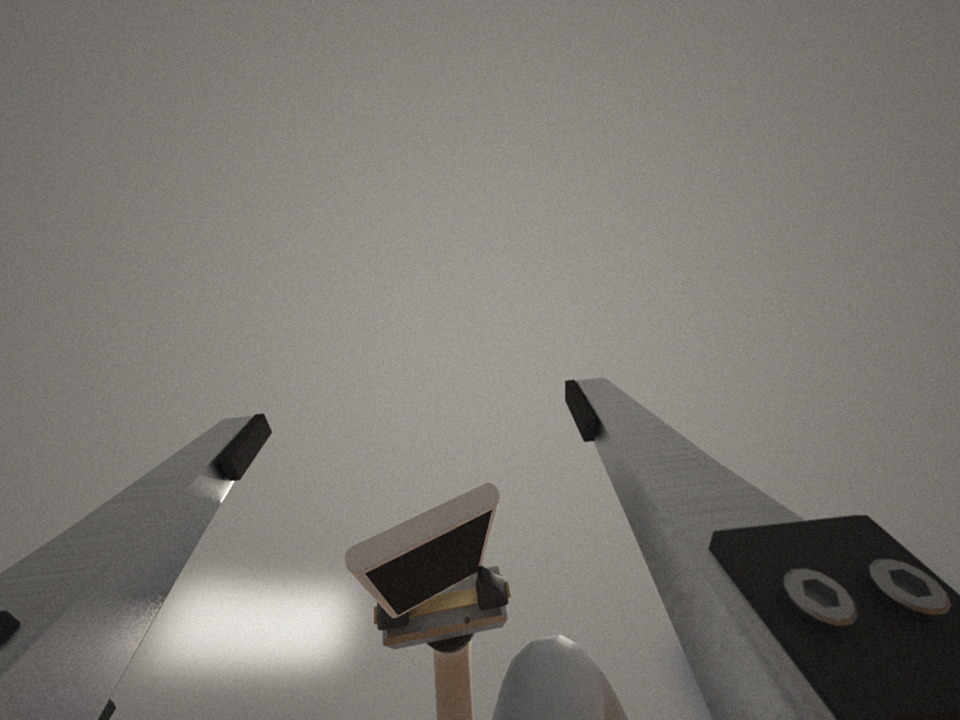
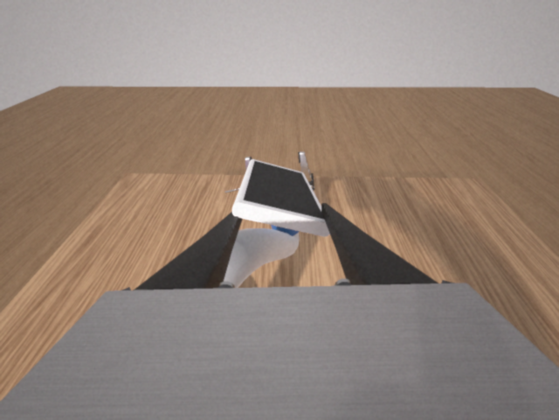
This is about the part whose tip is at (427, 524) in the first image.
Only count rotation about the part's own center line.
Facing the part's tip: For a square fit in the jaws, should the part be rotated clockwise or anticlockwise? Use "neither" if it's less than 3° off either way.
clockwise

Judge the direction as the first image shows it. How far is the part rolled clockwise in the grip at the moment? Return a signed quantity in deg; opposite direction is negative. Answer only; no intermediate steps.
-17
